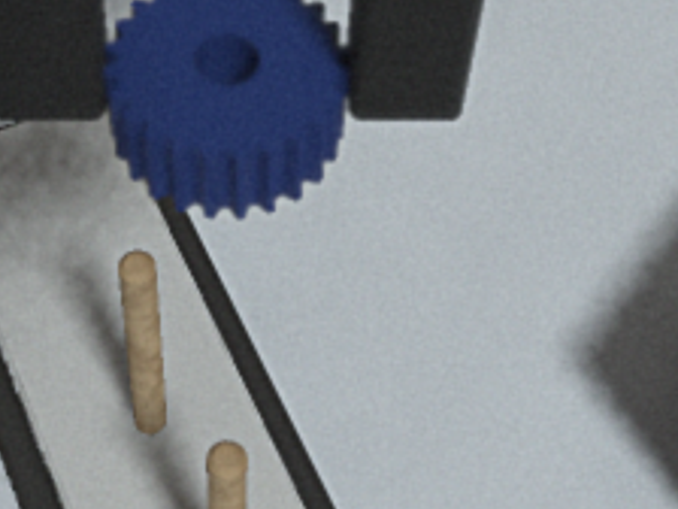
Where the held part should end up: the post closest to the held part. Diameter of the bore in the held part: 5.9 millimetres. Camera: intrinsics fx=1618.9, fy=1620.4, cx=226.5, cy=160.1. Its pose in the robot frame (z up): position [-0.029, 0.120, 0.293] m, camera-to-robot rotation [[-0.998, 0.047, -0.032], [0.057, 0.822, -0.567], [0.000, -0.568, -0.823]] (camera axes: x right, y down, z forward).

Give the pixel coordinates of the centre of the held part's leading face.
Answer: (227, 121)
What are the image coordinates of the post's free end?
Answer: (227, 456)
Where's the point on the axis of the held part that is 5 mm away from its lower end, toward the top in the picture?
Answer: (227, 88)
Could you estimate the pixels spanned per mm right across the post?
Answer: 7.6
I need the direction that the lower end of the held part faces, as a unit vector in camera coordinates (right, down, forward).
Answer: [0.00, 0.57, 0.82]
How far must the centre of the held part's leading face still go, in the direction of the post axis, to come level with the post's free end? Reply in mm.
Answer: 75 mm
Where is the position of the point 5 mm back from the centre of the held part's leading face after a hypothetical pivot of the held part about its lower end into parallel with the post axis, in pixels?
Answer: (227, 88)
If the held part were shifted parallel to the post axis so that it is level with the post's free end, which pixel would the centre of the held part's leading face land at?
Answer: (227, 456)
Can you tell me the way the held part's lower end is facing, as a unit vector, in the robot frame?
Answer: [0.00, 0.00, -1.00]
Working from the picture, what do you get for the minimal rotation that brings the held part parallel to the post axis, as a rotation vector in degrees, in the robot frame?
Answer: [0, 0, 0]
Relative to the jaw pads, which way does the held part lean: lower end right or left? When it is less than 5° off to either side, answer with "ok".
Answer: ok
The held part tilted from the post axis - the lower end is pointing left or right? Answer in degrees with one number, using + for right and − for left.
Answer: 0.0
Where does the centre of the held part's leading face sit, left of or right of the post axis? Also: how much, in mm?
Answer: 0 mm
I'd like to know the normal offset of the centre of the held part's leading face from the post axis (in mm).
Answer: 0 mm
